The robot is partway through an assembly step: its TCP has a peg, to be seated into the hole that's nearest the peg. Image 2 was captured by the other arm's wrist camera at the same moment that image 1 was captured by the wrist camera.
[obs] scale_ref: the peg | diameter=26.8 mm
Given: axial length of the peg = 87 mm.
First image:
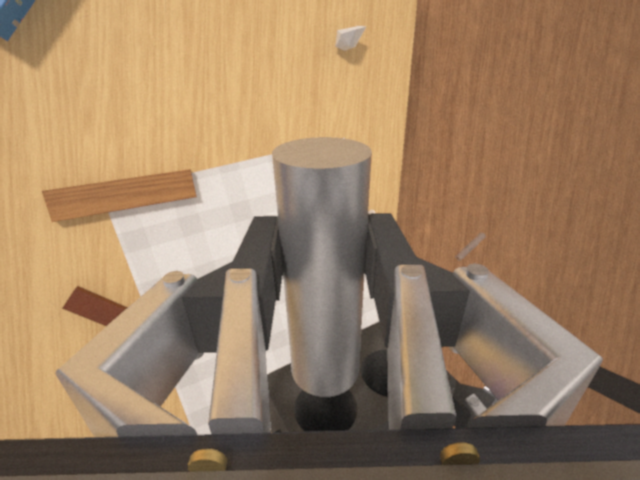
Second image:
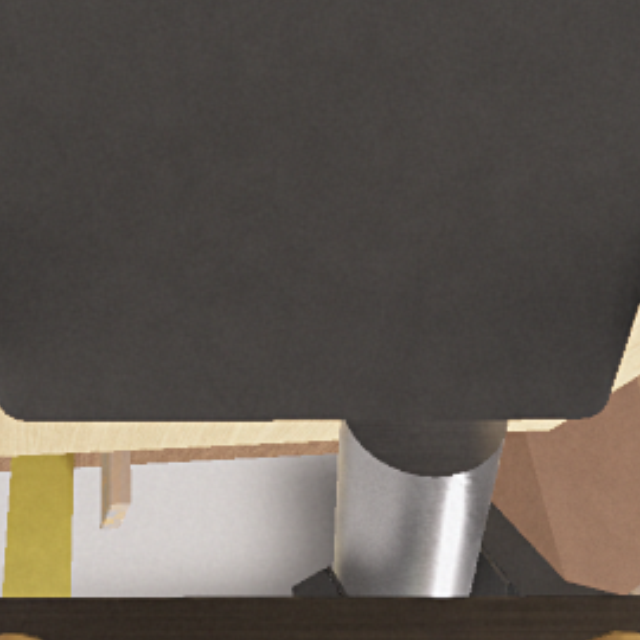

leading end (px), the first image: (325, 366)
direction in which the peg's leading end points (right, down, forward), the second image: [-0.01, -0.82, -0.57]
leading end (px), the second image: (423, 401)
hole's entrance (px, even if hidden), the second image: (447, 308)
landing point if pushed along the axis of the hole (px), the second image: (437, 298)
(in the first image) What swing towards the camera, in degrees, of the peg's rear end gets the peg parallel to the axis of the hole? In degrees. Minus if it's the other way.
0.0
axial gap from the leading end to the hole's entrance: 23.5 mm
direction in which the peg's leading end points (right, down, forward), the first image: [0.02, 0.85, 0.52]
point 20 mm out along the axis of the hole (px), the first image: (325, 377)
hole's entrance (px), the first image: (325, 407)
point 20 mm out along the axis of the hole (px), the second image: (435, 397)
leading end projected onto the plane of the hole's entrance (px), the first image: (325, 402)
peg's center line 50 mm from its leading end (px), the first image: (323, 263)
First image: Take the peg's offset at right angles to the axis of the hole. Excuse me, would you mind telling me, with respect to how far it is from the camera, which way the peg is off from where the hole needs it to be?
Too far from the camera
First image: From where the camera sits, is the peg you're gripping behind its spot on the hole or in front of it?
Behind
